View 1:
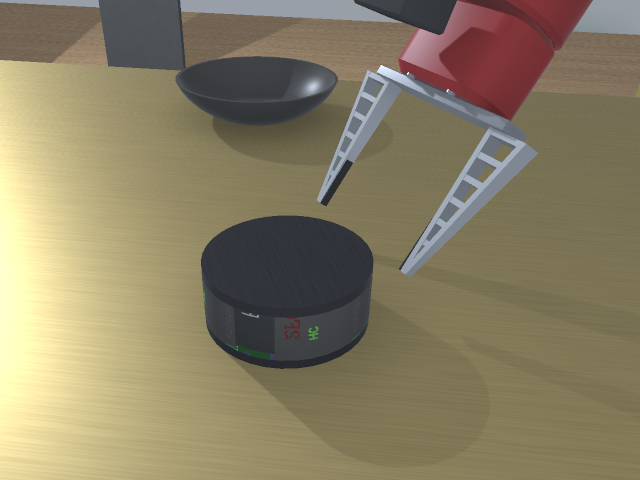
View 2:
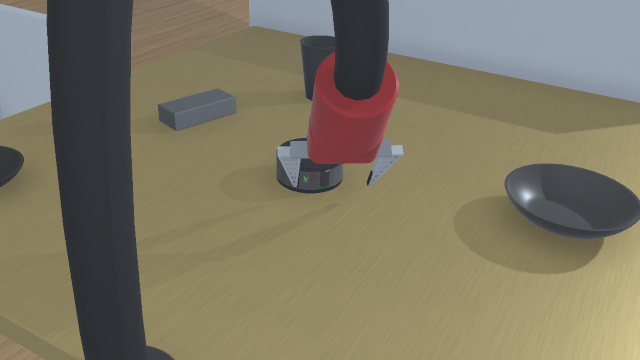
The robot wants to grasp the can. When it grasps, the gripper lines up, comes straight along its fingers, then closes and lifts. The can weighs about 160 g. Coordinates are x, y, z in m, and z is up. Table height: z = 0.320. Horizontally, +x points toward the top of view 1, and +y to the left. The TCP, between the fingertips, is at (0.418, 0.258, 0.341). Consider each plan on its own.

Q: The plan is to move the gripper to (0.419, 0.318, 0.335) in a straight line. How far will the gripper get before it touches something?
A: About 0.018 m

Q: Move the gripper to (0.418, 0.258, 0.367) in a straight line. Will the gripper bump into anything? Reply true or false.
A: false

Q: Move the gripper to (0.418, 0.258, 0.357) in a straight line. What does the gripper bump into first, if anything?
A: Nothing

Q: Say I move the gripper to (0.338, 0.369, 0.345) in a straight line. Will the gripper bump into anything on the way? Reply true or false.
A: true
